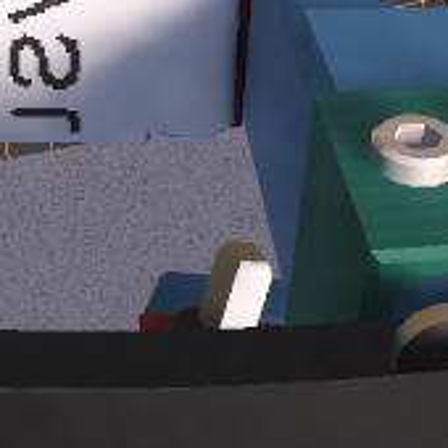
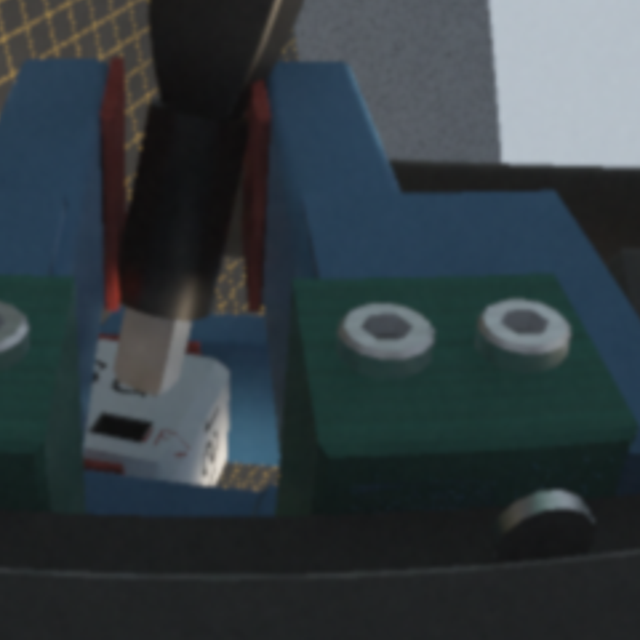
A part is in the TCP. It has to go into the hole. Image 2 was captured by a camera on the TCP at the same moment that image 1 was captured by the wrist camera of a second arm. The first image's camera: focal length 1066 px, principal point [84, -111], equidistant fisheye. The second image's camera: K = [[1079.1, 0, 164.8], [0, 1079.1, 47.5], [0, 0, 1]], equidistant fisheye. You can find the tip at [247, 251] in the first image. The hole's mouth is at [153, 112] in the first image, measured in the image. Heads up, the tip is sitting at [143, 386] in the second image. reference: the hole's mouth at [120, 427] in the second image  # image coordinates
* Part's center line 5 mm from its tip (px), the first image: [234, 294]
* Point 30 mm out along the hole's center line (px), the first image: [145, 349]
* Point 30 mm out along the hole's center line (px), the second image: [118, 194]
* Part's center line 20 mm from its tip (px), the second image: [181, 203]
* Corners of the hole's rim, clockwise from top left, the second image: [103, 413], [150, 422], [139, 441], [90, 431]
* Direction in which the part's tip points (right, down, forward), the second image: [-0.19, 0.98, 0.08]
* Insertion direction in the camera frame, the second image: [-0.01, 0.97, 0.25]
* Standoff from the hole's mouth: 13 mm
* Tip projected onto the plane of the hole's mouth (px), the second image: [143, 483]
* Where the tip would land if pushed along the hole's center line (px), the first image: [256, 139]
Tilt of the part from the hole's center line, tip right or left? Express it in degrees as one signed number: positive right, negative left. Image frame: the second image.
-11.0
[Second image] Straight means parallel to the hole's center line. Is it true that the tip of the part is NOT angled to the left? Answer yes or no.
no
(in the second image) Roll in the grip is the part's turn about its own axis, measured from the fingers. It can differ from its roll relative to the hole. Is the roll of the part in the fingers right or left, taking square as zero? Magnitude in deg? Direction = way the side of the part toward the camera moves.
27.5° left
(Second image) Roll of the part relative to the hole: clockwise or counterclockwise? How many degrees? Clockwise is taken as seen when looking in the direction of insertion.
11.3° clockwise
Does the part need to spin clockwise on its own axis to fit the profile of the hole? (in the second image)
No
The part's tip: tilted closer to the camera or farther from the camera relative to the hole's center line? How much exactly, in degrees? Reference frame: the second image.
9.6° closer
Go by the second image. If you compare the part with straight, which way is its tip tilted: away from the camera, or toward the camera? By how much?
Toward the camera, 9.6 degrees
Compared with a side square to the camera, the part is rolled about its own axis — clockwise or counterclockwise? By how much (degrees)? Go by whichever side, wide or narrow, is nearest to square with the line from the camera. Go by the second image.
25.2° clockwise
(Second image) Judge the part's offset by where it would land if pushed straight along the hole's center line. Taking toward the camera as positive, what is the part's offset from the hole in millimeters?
11 mm
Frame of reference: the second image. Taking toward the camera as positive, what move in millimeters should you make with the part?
-11 mm
